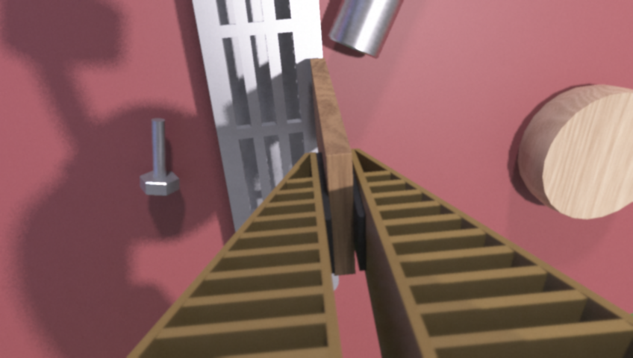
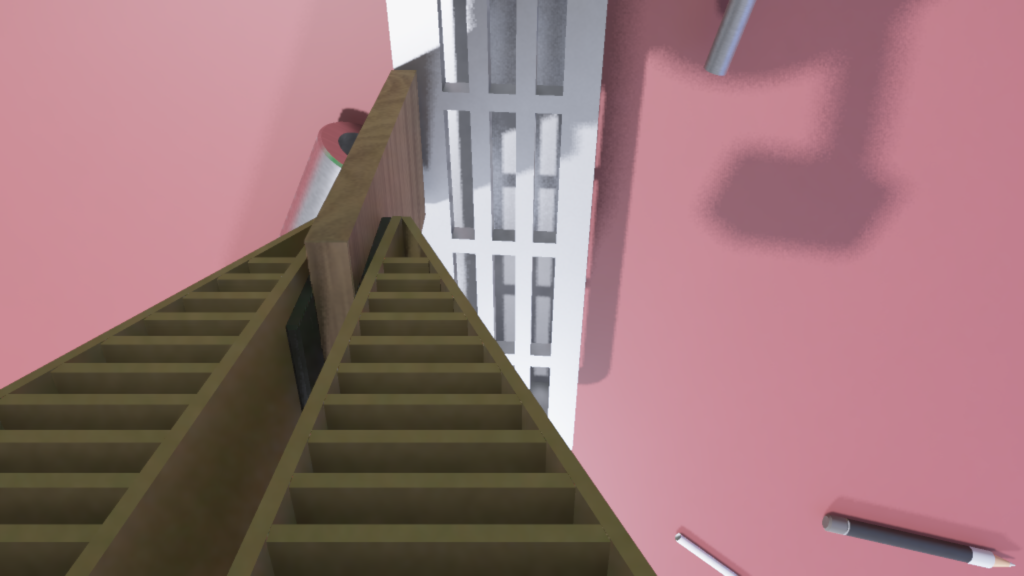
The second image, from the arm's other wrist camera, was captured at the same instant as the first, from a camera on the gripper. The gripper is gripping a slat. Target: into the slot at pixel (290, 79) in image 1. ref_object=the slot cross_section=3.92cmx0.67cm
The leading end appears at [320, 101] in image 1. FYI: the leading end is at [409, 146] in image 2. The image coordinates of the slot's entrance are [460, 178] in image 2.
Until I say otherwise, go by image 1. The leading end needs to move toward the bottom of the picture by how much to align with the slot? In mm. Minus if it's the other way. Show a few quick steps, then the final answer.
Leading end at [320, 101], slot at [290, 79]
Gap along the axis ≈ 2.8 mm
Pushed straight in, it lands at [319, 100]
Its miss has a component of 21.9 px toward the bottom of the picture
Scale that way ≈ 2.27 px/mm
Offset = 21.9 / 2.27 = 9.6 mm
So: -9.6
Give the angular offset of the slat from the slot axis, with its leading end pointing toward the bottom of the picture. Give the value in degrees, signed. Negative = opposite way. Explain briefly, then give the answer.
Leading end at [320, 101]
50 mm back along its center line: [329, 152]
If it were straight, that would be at [341, 133]
The difference has a component of 19.1 px toward the bottom of the picture
At about 2.85 px/mm, that's 19.1 / 2.85 = 6.7 mm
Its back end leans asin(6.7 / 50) = 8° that way, so its leading end points toward the top of the picture
So: -8
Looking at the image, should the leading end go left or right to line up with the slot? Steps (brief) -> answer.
Leading end at [320, 101], slot at [290, 79]
Gap along the axis ≈ 2.8 mm
Pushed straight in, it lands at [319, 100]
Its miss has a component of 29.2 px right
Scale that way ≈ 2.25 px/mm
Offset = 29.2 / 2.25 = 13.0 mm
So: Left
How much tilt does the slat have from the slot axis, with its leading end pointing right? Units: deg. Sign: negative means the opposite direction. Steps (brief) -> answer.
Leading end at [320, 101]
50 mm back along its center line: [329, 152]
If it were straight, that would be at [341, 133]
The difference has a component of 11.0 px left
At about 2.94 px/mm, that's 11.0 / 2.94 = 3.7 mm
Its back end leans asin(3.7 / 50) = 4° that way, so its leading end points right
So: +4
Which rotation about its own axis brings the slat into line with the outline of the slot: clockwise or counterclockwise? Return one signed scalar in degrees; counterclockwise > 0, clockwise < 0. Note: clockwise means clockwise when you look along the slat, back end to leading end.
0
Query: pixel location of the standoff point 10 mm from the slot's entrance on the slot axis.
[291, 83]
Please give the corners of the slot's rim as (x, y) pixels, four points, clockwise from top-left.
[277, 32], [293, 31], [302, 121], [287, 123]
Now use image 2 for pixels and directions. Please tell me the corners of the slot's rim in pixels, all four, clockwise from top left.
[443, 109], [470, 110], [475, 240], [451, 238]
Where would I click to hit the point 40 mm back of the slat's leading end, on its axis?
[387, 214]
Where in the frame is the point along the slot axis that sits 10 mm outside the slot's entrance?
[454, 198]
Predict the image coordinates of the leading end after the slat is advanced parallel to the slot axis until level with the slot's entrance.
[411, 140]
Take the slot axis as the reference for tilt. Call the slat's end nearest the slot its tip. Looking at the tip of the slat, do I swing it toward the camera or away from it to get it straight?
Toward
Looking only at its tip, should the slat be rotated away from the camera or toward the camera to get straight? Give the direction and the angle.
Toward the camera, 9°
